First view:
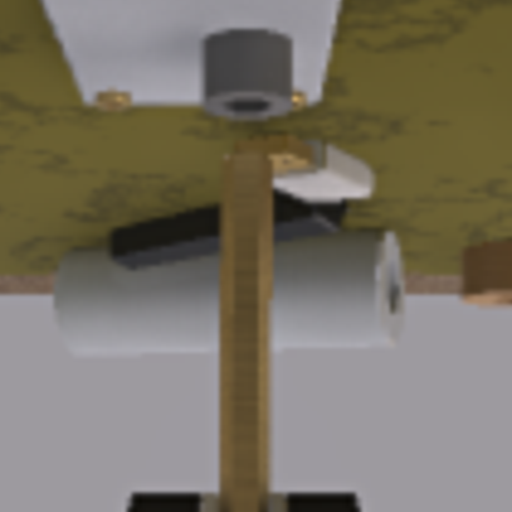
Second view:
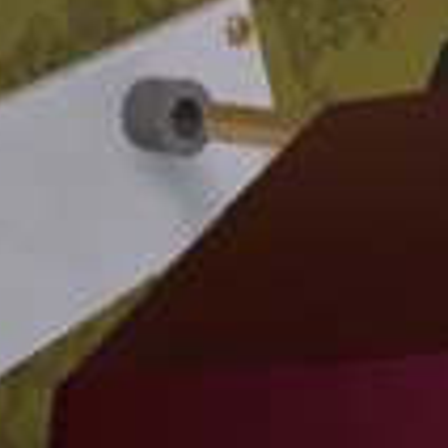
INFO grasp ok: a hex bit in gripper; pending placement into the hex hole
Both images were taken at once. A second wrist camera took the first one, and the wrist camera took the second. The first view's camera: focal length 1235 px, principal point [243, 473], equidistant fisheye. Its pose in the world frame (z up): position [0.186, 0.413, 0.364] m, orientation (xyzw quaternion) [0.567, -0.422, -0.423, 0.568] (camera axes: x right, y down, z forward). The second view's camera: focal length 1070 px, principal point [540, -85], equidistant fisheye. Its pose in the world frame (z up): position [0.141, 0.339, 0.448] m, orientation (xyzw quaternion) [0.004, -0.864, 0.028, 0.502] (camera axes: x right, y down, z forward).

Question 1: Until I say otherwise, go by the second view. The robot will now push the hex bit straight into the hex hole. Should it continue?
Yes. It's lined up and straight, so guide it straight in.
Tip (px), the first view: [247, 155]
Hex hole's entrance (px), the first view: [247, 105]
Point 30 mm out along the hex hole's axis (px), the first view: [247, 308]
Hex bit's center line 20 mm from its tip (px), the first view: [246, 292]
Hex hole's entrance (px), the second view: [186, 118]
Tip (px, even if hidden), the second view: [217, 122]
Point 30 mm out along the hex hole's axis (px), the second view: [319, 133]
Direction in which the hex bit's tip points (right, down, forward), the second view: [-0.87, 0.04, 0.49]
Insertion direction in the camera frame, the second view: [-0.87, 0.04, 0.49]
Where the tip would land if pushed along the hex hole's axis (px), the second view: [187, 118]
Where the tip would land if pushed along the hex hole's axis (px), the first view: [247, 105]
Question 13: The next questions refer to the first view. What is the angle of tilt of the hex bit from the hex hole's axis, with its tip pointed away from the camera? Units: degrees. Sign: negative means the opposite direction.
0
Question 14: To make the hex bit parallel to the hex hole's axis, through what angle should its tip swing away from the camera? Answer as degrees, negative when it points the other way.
0
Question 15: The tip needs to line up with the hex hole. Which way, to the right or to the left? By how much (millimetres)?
0.0 mm
